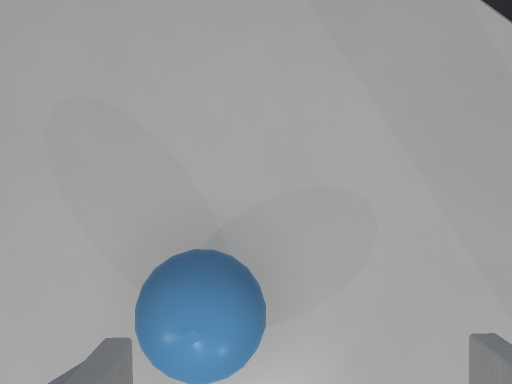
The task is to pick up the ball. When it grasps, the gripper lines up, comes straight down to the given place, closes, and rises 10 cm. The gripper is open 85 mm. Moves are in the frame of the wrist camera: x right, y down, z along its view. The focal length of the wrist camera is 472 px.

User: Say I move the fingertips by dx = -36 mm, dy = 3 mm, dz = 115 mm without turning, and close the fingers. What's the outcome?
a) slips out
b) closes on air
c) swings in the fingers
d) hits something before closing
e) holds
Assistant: e

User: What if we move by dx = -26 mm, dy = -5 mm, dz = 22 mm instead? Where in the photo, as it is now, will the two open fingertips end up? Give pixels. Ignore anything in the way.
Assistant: (65, 326) and (348, 323)

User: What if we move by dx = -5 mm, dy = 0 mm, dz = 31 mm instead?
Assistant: (143, 334) and (409, 330)

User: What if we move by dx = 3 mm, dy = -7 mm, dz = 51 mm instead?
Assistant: (178, 298) and (412, 295)
